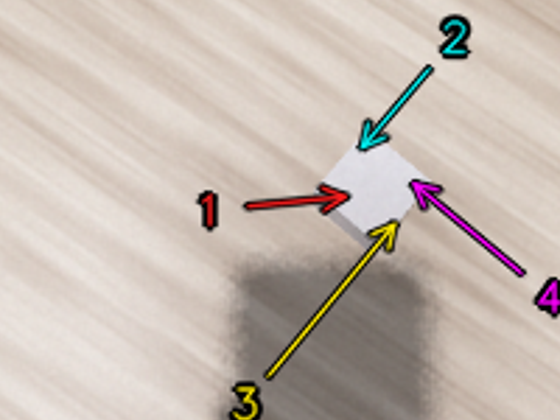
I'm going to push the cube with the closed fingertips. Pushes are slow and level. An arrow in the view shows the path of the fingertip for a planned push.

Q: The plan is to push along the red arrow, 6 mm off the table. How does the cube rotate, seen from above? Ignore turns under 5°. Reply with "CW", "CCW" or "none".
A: none

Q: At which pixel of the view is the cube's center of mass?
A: (369, 192)

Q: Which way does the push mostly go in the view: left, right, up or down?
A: right
